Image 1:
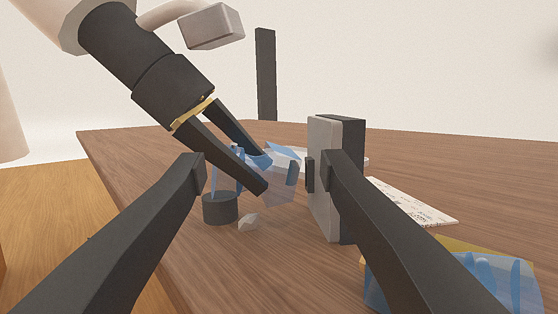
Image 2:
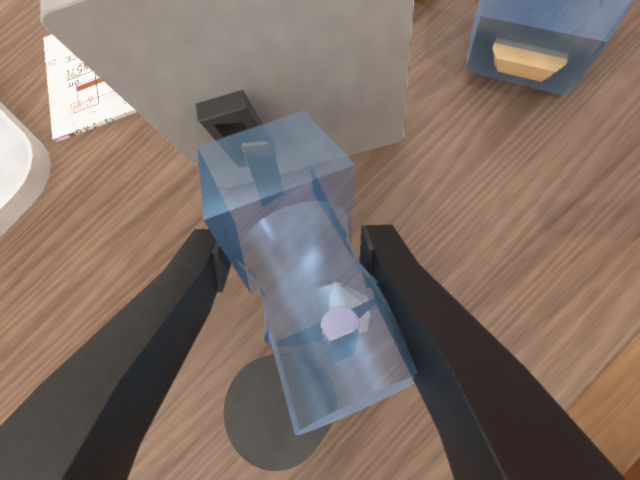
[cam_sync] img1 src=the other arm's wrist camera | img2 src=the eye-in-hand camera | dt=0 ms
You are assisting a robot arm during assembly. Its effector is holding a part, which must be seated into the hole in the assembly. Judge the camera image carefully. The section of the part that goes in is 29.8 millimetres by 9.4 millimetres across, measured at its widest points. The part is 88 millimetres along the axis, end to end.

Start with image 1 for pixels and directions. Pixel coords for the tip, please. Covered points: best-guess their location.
x=297, y=174

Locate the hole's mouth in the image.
x=306, y=174

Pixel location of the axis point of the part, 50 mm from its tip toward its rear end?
x=252, y=172

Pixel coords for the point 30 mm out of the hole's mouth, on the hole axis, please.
x=279, y=176

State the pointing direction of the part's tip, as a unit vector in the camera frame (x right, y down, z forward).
[0.94, 0.05, 0.35]

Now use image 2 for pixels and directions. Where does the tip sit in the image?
x=259, y=161

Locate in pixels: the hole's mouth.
x=242, y=142

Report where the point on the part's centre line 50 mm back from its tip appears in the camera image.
x=310, y=280

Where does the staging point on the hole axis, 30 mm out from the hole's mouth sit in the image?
x=254, y=214

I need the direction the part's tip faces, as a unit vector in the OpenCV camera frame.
[-0.38, -0.82, 0.44]

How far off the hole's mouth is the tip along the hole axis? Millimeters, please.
12 mm

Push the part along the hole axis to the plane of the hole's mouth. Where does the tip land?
x=254, y=134

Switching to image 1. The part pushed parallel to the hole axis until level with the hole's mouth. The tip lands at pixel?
x=307, y=174

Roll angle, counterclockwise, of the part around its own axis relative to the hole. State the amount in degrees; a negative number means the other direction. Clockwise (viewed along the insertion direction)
-10.1

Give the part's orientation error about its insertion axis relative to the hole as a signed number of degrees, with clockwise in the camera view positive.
10.1°

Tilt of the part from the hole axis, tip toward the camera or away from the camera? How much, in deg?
Away, 14.4 degrees

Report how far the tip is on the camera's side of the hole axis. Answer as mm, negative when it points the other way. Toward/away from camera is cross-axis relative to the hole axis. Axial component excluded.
6

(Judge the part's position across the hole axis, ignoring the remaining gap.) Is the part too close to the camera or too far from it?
Too close

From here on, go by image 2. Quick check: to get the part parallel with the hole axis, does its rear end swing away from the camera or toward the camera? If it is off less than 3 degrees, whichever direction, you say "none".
Away

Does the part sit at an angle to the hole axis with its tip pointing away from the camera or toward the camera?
Away
